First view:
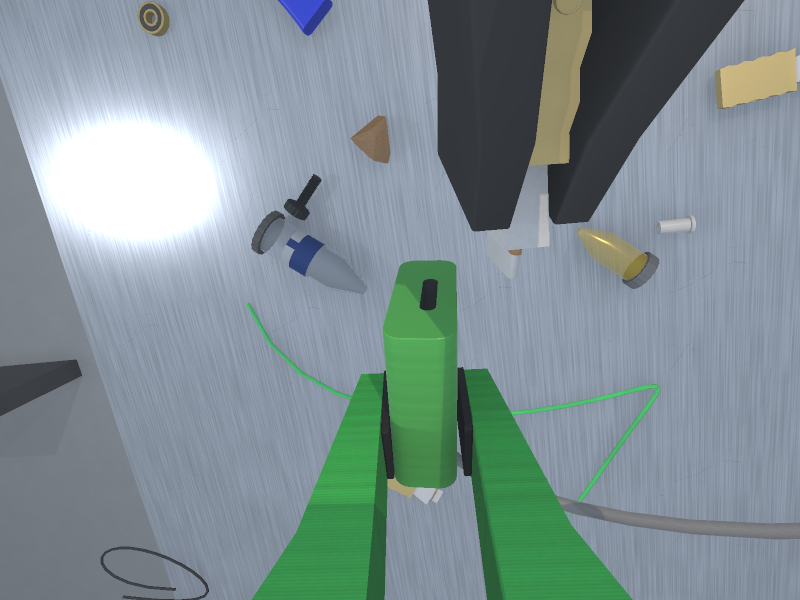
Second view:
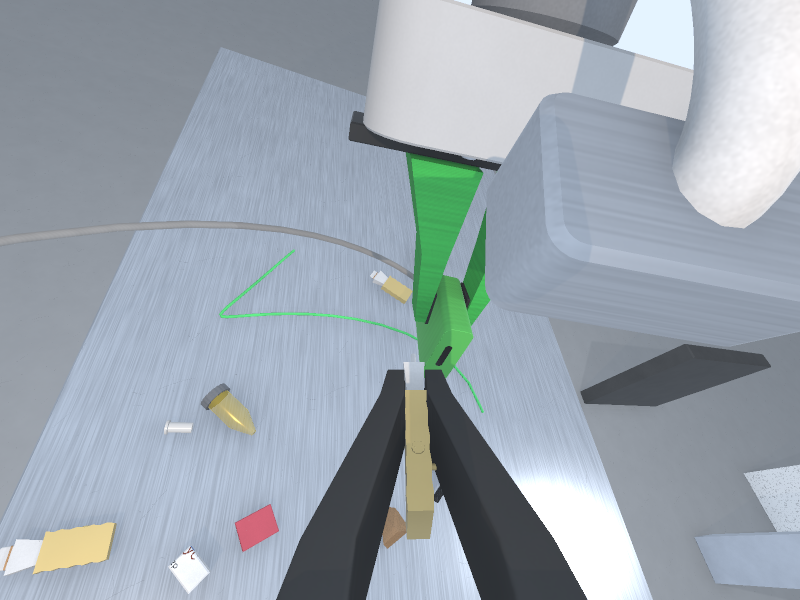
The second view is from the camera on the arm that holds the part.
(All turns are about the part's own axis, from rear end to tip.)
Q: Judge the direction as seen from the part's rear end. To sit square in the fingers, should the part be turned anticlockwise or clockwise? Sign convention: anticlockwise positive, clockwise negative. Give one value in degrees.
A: 0
